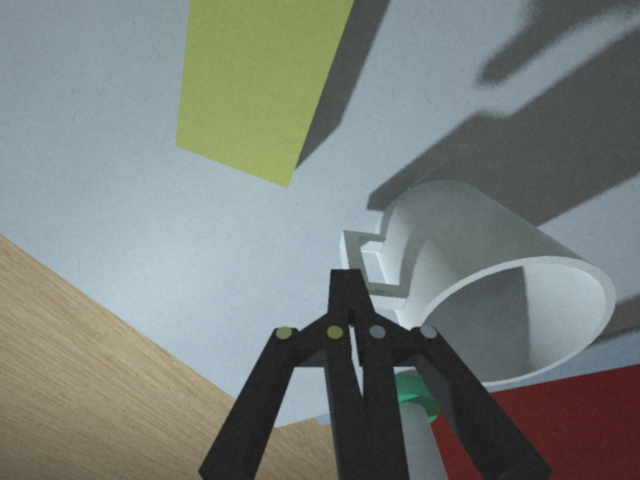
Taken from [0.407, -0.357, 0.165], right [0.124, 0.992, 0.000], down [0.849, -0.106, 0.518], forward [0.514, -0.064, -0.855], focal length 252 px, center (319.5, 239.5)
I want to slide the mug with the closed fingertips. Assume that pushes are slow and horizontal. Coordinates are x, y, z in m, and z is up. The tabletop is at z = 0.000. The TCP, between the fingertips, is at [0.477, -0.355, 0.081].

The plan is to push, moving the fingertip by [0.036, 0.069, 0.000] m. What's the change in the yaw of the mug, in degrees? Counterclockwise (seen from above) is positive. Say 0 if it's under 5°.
0

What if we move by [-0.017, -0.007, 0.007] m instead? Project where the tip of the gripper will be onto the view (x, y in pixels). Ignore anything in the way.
[325, 256]

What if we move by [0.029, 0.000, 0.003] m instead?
[350, 329]

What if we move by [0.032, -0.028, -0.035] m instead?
[298, 285]

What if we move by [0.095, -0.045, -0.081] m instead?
[295, 305]
